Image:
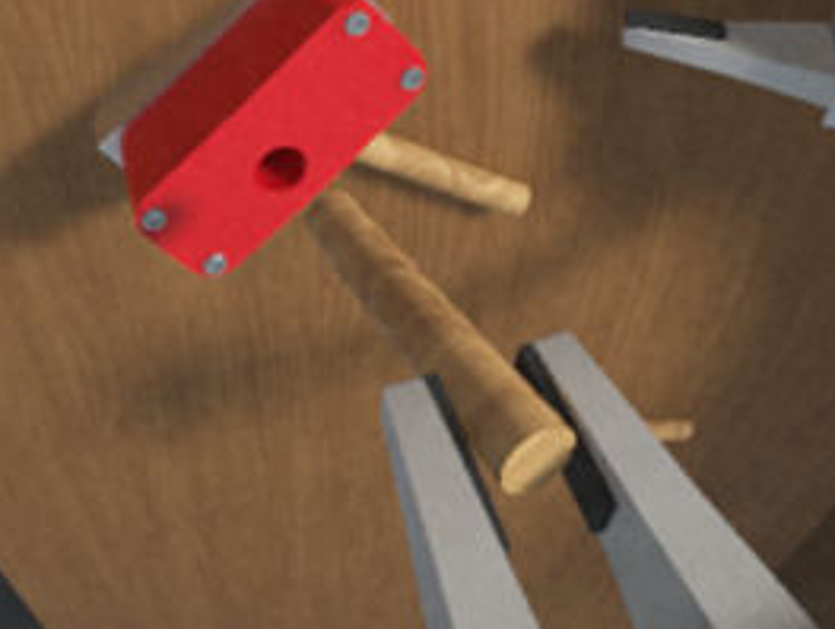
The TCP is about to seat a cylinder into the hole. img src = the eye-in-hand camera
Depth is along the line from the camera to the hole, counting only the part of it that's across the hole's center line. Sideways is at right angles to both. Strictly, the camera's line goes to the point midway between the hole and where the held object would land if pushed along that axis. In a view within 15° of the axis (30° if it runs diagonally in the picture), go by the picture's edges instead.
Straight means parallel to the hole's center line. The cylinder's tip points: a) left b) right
a
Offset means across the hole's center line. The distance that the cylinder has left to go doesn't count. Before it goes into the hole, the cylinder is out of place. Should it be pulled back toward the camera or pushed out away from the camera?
Pushed out
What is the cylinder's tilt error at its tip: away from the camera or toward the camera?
The tip is off by 5.5° away from the camera.
